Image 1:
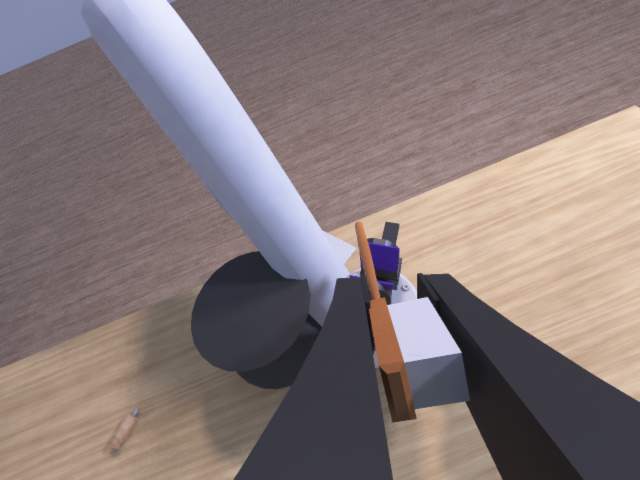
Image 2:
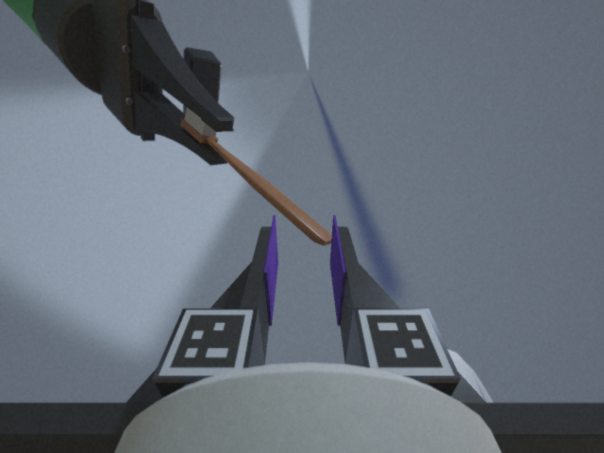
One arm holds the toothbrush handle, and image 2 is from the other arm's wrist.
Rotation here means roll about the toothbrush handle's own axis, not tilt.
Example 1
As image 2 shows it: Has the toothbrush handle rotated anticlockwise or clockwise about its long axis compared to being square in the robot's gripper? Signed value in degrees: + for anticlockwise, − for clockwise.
-10

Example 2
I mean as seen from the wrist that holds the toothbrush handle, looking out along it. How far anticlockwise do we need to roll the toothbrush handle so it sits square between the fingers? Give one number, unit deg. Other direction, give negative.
-10

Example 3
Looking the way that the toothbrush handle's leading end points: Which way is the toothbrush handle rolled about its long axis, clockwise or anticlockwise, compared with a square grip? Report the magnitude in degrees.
anticlockwise, 10°

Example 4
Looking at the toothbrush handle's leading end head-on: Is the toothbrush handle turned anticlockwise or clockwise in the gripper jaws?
clockwise
